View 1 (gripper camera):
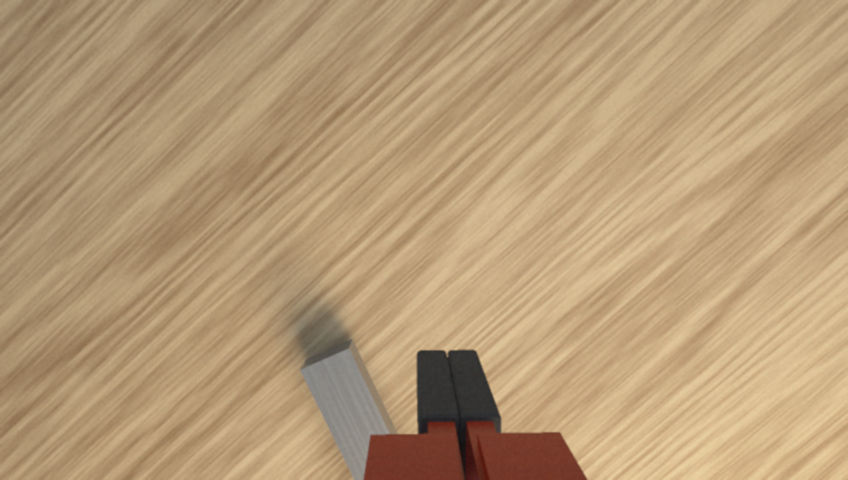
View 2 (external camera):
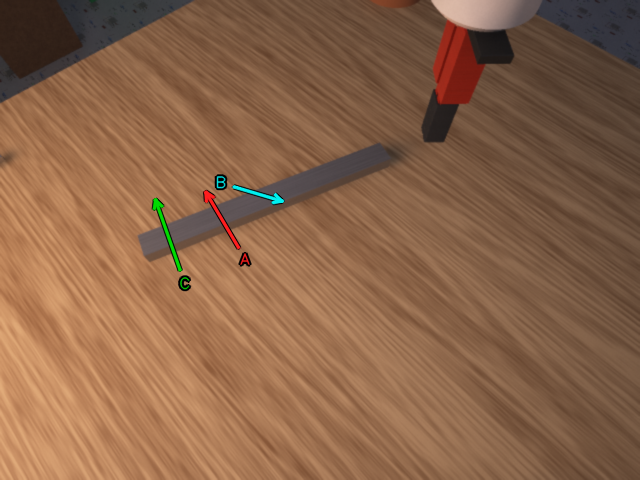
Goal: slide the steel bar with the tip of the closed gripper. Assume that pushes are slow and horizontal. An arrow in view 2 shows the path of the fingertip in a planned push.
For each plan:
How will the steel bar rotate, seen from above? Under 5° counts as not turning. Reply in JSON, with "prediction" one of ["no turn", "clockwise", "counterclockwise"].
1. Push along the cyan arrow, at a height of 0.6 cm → {"prediction": "no turn"}
